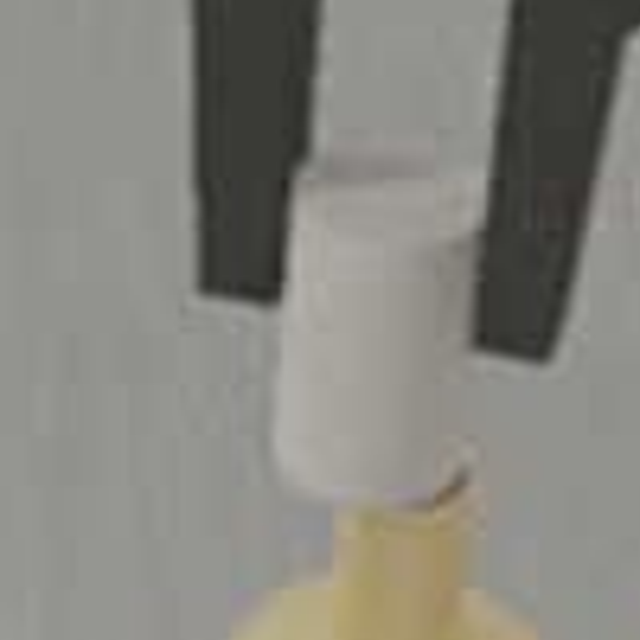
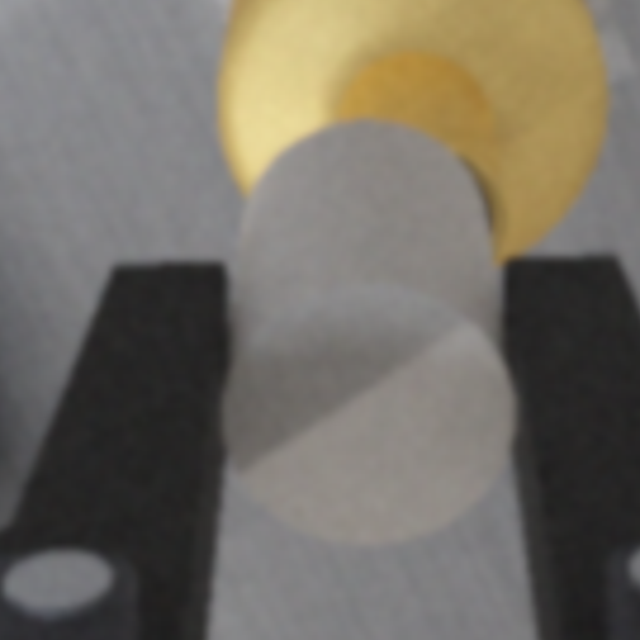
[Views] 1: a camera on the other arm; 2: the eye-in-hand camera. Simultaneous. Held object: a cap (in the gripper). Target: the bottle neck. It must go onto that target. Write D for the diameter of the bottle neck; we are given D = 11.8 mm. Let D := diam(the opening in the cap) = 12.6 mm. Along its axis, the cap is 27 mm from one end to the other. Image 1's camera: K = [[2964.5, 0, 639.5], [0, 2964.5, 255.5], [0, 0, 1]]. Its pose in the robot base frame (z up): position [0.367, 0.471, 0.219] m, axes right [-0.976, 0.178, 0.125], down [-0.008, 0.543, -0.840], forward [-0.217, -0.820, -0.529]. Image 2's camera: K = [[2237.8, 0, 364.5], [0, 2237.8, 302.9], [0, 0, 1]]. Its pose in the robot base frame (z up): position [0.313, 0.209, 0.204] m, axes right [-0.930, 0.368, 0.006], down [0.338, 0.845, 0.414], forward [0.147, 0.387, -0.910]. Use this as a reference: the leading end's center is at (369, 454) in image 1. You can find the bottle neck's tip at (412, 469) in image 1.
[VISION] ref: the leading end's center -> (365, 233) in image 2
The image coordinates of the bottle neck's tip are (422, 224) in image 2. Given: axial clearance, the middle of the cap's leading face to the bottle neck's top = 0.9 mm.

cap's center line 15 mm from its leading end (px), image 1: (383, 312)
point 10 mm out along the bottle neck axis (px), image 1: (421, 376)
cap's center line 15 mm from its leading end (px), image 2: (366, 327)
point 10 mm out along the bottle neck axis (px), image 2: (426, 284)
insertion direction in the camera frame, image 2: [-0.01, -0.41, 0.91]
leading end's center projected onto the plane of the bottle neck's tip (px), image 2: (365, 228)
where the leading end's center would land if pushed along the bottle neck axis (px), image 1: (368, 462)
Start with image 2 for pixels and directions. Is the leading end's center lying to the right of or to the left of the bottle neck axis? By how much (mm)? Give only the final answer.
left, 3.9 mm
